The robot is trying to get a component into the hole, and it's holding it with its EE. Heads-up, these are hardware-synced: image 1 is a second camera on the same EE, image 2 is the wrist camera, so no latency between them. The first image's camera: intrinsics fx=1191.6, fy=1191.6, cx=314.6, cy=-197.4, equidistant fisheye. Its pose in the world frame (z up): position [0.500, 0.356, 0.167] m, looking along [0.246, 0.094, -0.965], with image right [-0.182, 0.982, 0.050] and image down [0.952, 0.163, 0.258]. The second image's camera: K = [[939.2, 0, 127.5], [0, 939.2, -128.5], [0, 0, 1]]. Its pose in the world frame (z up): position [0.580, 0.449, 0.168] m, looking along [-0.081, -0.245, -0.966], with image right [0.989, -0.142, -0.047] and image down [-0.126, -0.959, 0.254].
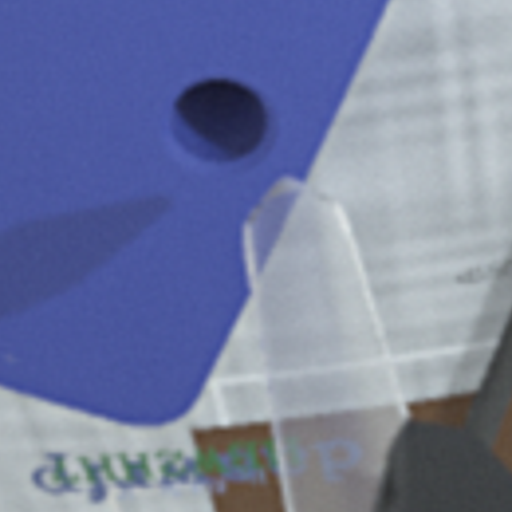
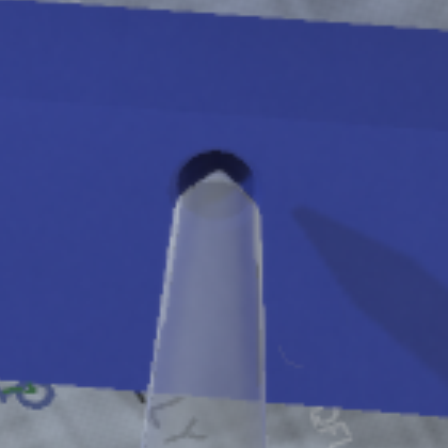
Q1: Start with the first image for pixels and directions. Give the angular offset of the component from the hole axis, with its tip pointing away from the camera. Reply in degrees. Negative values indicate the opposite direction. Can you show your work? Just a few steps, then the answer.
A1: Tip at (286, 188)
50 mm back along its center line: (355, 484)
If it were straight, that would be at (303, 509)
The difference has a component of 21.6 px closer to the camera
At about 7.73 px/mm, that's 21.6 / 7.73 = 2.8 mm
Its tail end leans asin(2.8 / 50) = 3° that way, so its tip points farther from the camera
Answer: 3

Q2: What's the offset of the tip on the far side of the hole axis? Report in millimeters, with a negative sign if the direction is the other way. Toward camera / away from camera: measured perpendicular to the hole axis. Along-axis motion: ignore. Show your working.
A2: The first image: tip at (286, 188), hole at (218, 126)
The second image: tip at (219, 180), hole at (216, 190)
Let g be the gap along the axis, d the offset away from the first image's camera, and s the offset to the right in the first image
s ≈ 8.1 mm
In the first image it looks 6.9 mm out along the axis: 0.51 g + 0.86 d - 0.05 s = 6.9
In the second image it looks -1.3 mm out along the axis: 0.55 g - 0.18 d - 0.81 s = -1.3
Solving: g = 10.3 mm, d = 2.4 mm
Answer: 2.4

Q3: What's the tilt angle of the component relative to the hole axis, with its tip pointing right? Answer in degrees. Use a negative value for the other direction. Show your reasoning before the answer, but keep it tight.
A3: Tip at (286, 188)
50 mm back along its center line: (355, 484)
If it were straight, that would be at (303, 509)
The difference has a component of 50.5 px right
At about 12.27 px/mm, that's 50.5 / 12.27 = 4.1 mm
Its tail end leans asin(4.1 / 50) = 5° that way, so its tip points left
Answer: -5
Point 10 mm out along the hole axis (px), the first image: (216, 169)
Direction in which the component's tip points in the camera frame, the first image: [-0.13, -0.20, 0.97]
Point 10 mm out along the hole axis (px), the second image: (219, 230)
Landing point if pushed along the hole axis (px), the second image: (216, 142)
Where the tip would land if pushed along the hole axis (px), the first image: (283, 142)
